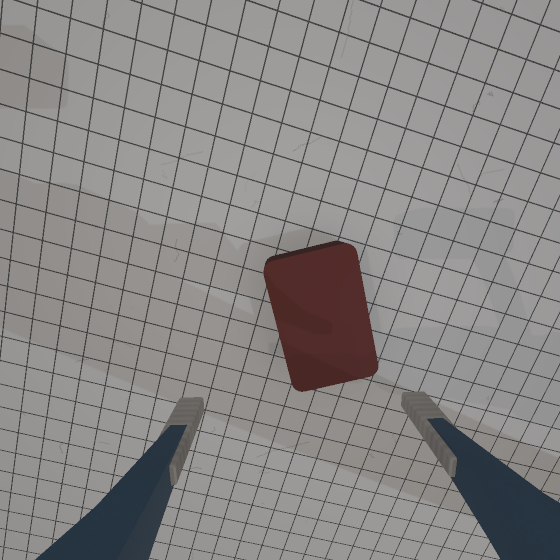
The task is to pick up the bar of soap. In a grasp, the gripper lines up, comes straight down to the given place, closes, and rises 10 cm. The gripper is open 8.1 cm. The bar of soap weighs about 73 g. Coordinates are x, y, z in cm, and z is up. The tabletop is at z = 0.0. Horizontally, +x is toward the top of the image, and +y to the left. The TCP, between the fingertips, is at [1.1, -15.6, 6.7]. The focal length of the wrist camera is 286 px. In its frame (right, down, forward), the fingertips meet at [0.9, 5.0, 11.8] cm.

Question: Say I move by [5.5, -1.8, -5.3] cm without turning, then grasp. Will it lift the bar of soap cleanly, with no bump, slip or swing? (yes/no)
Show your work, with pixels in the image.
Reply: Open fingertips: [254, 255] and [400, 252]
Their height above the table: 1.4 cm
Way in: clear.
The fingers overlap it by 0.9 cm from their tips.
They meet a corner or a slope.
That's too steep for friction to hold.
Answer: no
